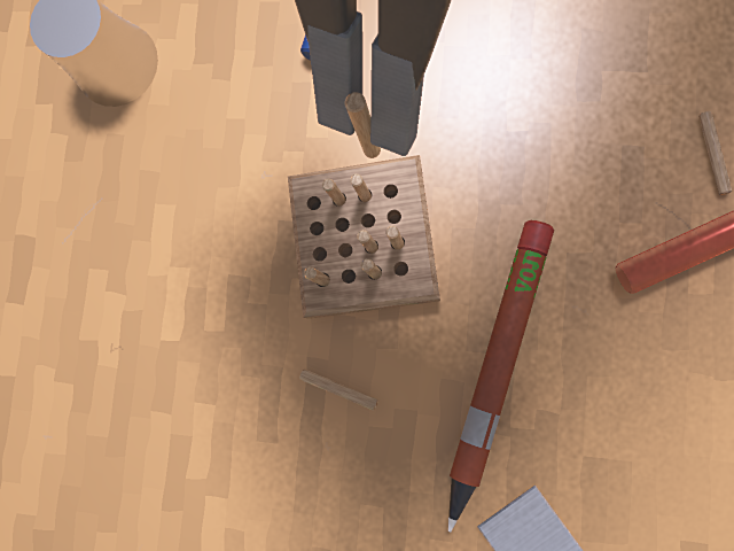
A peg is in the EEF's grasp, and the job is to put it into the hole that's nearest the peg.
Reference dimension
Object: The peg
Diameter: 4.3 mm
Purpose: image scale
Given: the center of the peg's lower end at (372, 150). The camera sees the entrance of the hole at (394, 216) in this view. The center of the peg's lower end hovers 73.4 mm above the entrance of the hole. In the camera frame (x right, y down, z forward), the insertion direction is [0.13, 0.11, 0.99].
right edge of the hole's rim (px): (401, 216)
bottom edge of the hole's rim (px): (394, 223)
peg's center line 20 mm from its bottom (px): (361, 120)
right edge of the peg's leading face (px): (379, 150)
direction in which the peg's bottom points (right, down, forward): [0.12, 0.13, 0.98]
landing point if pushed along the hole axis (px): (396, 212)
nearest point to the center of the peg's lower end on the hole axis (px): (368, 156)
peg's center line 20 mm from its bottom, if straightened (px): (361, 122)

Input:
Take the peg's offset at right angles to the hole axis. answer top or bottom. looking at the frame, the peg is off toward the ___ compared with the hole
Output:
top

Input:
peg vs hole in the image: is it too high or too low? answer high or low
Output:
high

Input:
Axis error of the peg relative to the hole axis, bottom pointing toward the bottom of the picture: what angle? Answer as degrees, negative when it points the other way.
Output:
1
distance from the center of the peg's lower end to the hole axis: 2 mm
